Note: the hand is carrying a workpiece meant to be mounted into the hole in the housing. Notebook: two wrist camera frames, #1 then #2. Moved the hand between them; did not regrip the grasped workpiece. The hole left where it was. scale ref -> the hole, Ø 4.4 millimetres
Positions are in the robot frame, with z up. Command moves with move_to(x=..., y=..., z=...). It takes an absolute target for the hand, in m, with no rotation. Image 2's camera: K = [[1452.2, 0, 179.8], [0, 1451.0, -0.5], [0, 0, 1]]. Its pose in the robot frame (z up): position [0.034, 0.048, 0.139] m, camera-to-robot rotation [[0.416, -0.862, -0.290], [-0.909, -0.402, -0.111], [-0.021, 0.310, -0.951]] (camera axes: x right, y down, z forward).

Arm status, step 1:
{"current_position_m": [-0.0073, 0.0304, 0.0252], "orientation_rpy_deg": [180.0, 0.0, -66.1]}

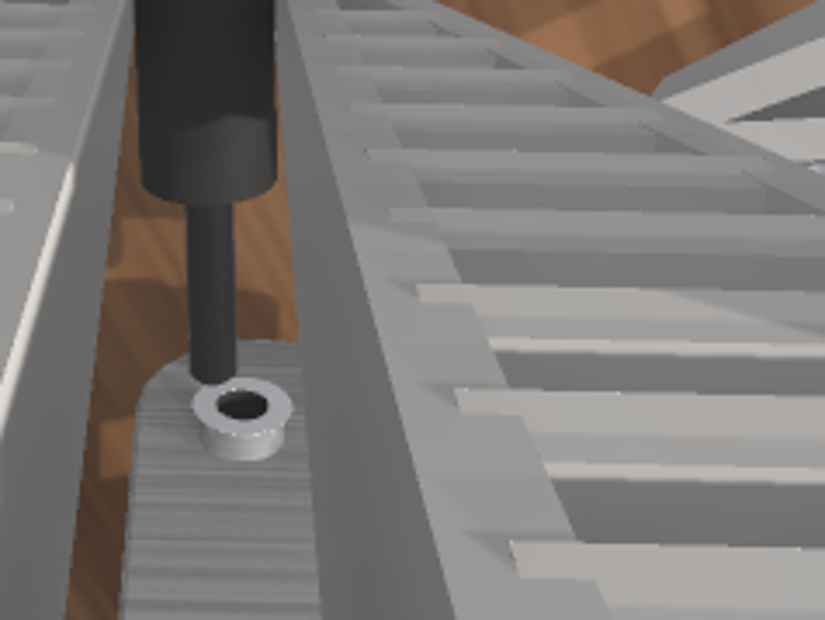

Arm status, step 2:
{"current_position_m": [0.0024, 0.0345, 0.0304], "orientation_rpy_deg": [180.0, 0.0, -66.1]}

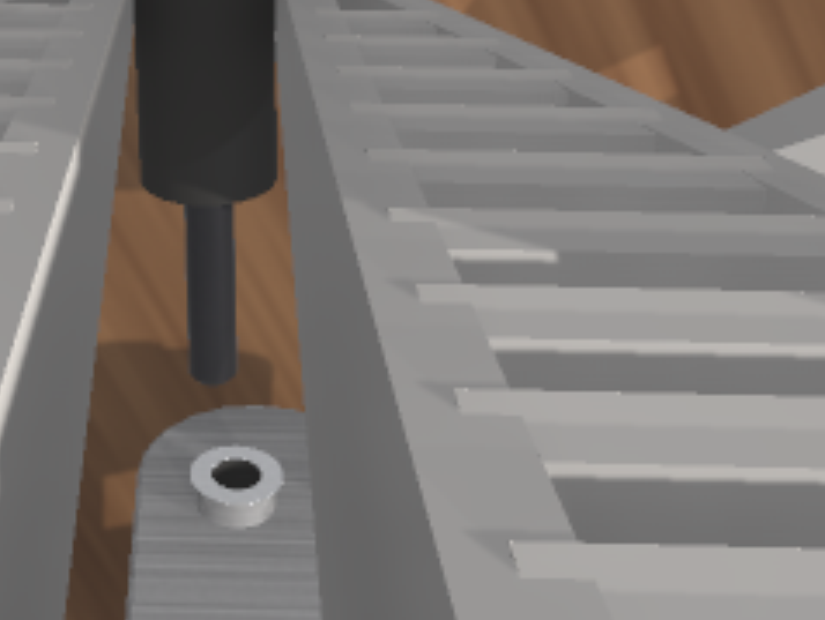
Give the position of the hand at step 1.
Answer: [-0.0073, 0.0304, 0.0252]
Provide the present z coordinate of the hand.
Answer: 0.0304 m
